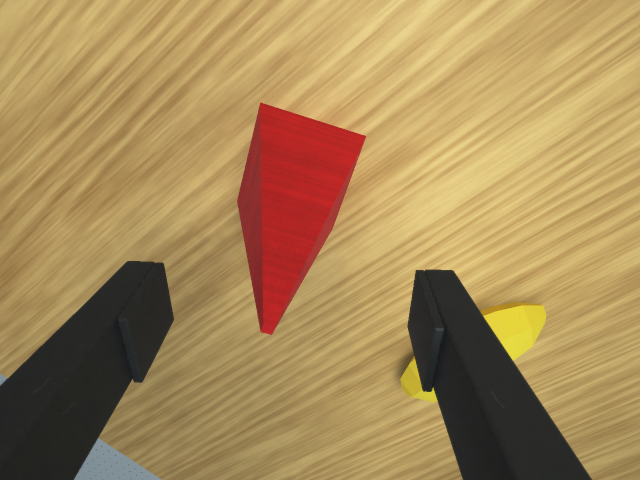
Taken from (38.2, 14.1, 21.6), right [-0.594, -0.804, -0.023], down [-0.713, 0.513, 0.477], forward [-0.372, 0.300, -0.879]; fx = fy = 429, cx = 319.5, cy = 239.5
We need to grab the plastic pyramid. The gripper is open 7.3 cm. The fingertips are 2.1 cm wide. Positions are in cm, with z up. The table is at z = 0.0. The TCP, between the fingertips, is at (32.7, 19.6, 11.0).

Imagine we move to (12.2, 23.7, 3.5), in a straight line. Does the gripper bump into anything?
No.
